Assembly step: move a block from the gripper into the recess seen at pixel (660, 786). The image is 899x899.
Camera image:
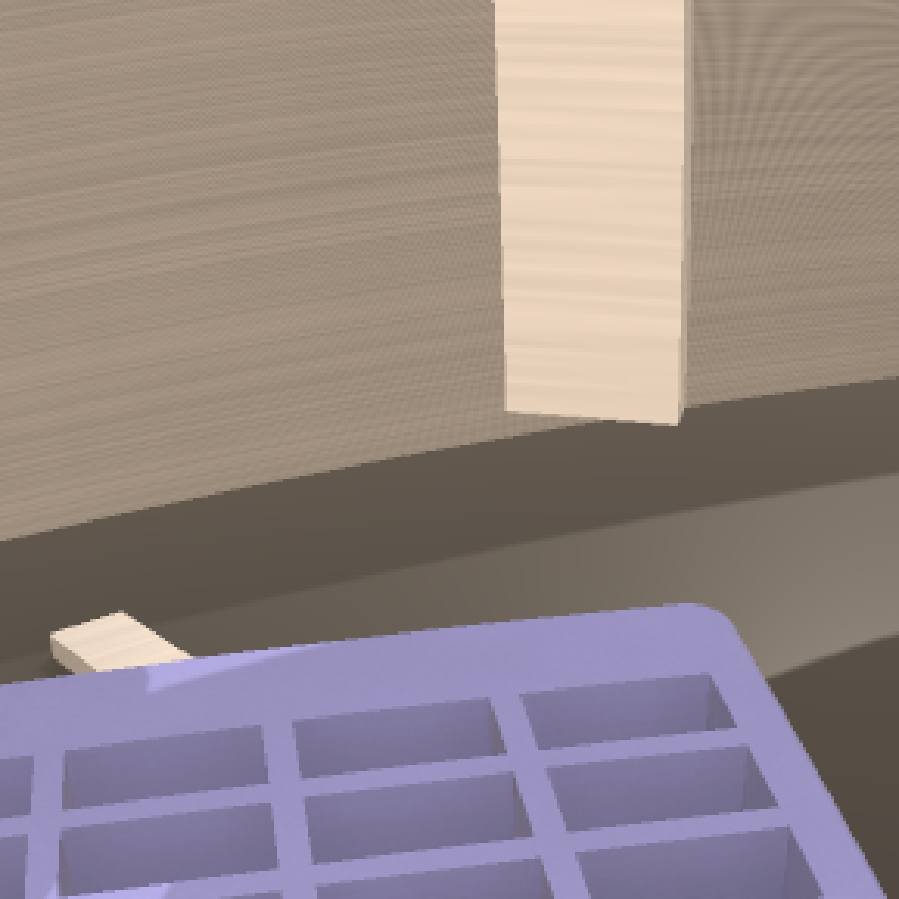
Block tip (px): (596, 410)
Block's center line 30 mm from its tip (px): (594, 50)
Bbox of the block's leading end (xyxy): [506, 394, 685, 427]
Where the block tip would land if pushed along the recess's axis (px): (593, 796)
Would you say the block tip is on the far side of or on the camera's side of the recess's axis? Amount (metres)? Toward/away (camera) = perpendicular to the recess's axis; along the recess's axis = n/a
Camera's side, 0.0018 m
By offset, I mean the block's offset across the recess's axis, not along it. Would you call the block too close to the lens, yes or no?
Yes
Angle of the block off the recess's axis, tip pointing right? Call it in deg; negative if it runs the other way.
0
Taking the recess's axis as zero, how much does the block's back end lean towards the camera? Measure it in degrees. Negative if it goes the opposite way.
0
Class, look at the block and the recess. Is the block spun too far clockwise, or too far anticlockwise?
clockwise
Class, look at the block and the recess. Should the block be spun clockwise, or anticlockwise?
anticlockwise
